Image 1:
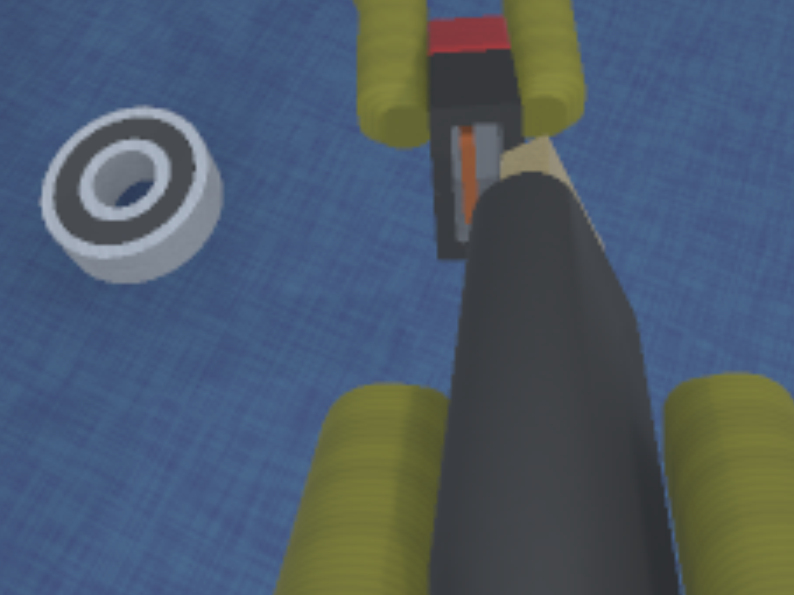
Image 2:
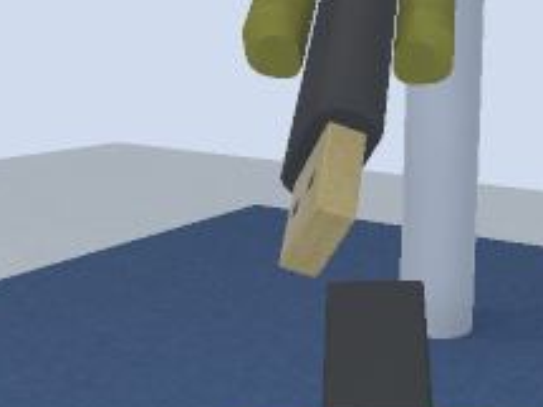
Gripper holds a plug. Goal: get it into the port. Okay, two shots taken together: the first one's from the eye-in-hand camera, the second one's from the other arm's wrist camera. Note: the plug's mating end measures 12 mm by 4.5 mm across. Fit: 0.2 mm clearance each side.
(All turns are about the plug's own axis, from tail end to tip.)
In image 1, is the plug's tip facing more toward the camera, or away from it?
away
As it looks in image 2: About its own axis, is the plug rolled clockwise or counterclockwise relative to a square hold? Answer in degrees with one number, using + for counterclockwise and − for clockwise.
-23
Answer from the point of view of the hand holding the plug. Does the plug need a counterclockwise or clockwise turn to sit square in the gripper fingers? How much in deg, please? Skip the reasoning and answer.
23° clockwise
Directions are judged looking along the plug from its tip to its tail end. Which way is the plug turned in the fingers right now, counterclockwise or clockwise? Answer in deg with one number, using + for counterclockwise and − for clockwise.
-23
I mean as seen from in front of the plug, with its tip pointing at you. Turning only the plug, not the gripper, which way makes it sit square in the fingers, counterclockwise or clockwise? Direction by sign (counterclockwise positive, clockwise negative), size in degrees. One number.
23
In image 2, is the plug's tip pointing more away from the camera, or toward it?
toward
